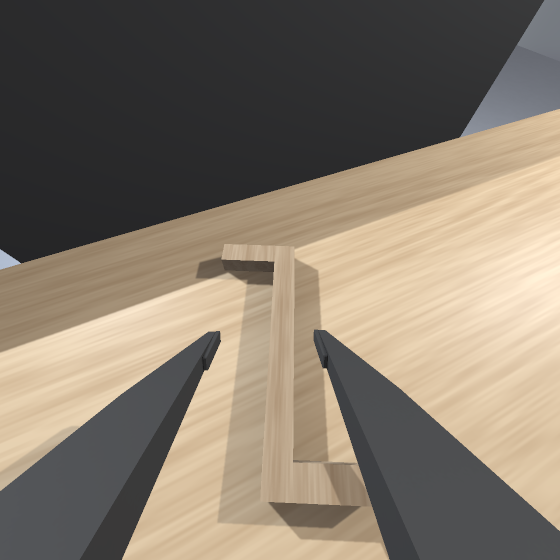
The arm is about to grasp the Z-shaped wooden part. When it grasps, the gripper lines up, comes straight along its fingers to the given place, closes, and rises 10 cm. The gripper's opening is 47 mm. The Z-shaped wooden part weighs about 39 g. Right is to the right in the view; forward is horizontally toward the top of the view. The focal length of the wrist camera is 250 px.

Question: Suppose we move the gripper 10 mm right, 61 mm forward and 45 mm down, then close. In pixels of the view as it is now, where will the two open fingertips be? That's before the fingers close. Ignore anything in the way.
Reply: (254, 280) and (313, 279)

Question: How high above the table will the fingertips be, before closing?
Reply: 13 mm

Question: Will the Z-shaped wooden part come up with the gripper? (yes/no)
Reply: yes
